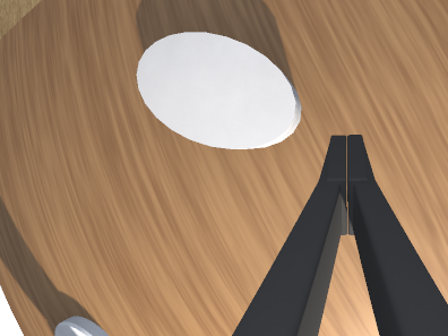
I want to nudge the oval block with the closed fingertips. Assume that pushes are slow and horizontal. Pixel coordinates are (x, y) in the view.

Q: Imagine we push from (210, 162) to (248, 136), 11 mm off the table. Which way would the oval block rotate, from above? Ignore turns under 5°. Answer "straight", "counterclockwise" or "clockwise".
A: counterclockwise
